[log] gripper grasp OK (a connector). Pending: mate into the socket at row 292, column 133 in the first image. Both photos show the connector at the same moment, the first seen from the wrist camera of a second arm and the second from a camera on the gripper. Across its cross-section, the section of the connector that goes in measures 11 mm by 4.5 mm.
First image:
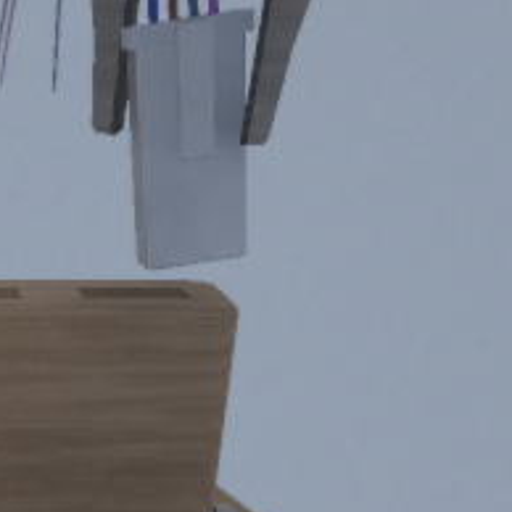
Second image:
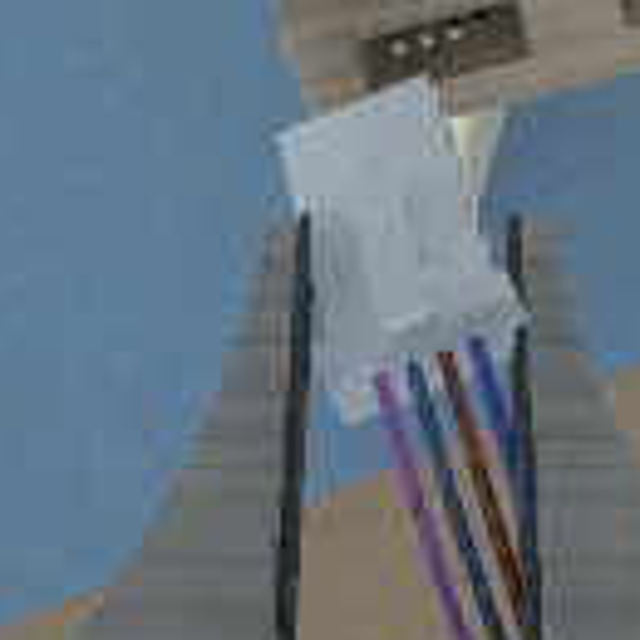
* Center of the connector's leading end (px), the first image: (191, 259)
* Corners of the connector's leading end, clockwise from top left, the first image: (136, 263), (234, 247), (248, 256), (146, 272)
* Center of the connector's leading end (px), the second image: (362, 124)
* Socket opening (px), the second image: (442, 49)
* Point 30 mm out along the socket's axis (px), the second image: (471, 361)
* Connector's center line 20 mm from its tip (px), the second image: (415, 315)
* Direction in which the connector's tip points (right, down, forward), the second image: [-0.17, -0.63, 0.76]
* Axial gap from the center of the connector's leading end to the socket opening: 3.1 mm
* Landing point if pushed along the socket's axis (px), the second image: (361, 97)
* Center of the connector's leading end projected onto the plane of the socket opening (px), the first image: (188, 288)
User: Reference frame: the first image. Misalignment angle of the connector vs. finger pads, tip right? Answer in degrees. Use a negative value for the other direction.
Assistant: +10.3
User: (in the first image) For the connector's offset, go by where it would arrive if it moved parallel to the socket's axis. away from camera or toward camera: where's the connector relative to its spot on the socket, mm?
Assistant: away from camera, 3.6 mm
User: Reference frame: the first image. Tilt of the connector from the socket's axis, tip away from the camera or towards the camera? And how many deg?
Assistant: Away, 1.9°
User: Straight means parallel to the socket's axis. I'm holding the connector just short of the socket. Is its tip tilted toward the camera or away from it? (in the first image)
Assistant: Away from the camera.
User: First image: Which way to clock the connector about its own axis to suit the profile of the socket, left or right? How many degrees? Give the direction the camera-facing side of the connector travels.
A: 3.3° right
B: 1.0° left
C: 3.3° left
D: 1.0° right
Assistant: C
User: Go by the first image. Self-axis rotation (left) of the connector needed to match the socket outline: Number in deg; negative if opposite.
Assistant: +3.3
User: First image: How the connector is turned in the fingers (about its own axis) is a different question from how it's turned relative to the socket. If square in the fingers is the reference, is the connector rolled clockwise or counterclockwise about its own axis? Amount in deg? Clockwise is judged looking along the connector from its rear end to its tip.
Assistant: Counterclockwise, 20.0°
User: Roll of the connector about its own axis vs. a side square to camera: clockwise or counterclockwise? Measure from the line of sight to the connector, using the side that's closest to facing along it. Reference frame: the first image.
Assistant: Counterclockwise
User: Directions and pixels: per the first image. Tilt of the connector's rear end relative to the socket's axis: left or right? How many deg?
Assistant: Left, 8.0°
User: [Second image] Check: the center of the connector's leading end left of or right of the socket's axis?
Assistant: Left
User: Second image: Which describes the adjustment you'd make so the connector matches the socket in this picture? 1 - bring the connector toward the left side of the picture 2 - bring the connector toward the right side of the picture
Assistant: 2
